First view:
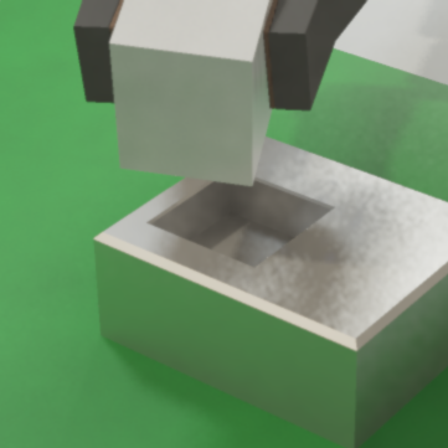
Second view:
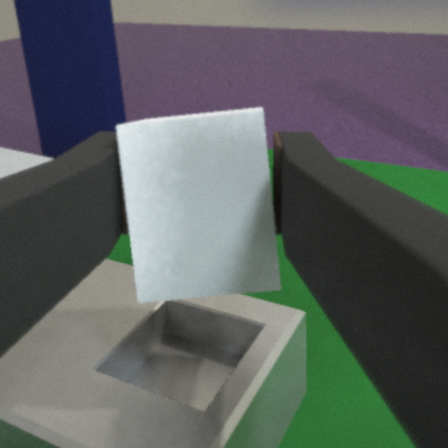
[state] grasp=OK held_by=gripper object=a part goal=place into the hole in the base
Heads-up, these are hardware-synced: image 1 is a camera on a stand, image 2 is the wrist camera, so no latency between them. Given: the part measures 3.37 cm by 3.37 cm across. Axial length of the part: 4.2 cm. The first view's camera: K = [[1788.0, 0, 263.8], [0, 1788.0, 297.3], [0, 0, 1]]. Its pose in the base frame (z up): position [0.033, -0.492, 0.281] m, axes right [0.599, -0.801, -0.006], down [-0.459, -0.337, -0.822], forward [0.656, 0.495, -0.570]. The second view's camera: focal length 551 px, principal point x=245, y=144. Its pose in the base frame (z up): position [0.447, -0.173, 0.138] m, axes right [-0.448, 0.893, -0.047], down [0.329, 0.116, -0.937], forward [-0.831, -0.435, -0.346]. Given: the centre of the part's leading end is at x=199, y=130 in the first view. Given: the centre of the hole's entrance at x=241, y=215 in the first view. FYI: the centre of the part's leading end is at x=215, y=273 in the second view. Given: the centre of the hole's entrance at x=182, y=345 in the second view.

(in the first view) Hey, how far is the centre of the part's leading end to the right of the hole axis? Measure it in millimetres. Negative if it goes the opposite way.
-10.2
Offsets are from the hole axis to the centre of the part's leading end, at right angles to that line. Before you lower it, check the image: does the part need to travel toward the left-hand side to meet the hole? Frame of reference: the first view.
No
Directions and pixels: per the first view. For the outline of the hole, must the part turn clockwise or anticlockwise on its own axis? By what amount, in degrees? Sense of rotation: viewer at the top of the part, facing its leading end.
clockwise, 26°
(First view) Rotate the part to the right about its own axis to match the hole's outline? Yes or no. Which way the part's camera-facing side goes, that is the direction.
no
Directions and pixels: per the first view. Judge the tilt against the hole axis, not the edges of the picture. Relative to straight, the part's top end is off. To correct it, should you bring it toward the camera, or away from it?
away
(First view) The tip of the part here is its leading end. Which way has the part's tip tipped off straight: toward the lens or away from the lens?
Away from the lens, by 16°.
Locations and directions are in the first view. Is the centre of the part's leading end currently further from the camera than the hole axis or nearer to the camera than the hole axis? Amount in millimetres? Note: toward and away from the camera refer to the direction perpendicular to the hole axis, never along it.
further, 3.1 mm
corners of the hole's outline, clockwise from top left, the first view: x=149, y=222, x=229, y=168, x=332, y=207, x=254, y=265
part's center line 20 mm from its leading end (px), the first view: x=197, y=72
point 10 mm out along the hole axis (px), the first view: x=240, y=182
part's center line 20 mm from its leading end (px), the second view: x=206, y=198
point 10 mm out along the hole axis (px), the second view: x=179, y=316
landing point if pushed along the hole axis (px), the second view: x=220, y=346
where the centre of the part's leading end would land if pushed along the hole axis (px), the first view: x=202, y=209
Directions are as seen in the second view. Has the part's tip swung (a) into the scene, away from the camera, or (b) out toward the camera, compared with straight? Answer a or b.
b
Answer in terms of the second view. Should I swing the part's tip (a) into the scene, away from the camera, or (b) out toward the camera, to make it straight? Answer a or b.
a
